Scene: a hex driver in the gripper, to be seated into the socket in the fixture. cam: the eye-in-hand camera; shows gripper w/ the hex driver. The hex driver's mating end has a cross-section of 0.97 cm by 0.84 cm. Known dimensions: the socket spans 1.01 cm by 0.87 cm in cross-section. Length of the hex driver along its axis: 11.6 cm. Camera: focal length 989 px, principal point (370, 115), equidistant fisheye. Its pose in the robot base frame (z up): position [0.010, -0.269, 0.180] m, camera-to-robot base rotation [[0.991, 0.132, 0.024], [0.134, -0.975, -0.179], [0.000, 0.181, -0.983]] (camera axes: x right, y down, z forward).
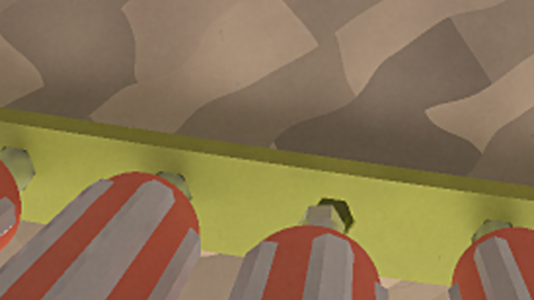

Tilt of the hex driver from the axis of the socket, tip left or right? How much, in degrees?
0°
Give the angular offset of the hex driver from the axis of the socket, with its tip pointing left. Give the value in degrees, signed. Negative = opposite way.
0
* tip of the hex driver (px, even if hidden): (320, 224)
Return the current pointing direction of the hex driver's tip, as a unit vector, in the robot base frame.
[0.00, 0.00, -1.00]
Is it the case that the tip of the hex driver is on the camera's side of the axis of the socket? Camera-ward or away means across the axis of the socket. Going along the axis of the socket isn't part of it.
yes
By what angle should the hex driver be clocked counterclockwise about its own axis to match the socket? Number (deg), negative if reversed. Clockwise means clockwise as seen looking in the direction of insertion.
-8
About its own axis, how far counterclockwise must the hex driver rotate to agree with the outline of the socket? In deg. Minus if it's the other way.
-8
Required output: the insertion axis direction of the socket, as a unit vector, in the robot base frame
[0.00, 0.00, -1.00]
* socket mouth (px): (331, 218)
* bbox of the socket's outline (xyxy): [309, 198, 353, 238]
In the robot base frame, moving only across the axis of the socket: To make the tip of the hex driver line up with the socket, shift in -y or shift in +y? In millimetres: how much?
2.7 mm -y
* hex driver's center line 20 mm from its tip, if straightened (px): (315, 256)
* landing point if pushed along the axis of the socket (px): (324, 205)
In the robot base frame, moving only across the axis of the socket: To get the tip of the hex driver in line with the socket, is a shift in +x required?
yes
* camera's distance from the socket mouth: 21.5 cm
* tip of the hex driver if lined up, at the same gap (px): (328, 238)
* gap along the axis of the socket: 14.2 mm
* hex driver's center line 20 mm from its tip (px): (315, 256)
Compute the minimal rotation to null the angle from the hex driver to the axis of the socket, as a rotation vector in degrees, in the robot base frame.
[0, 0, 0]
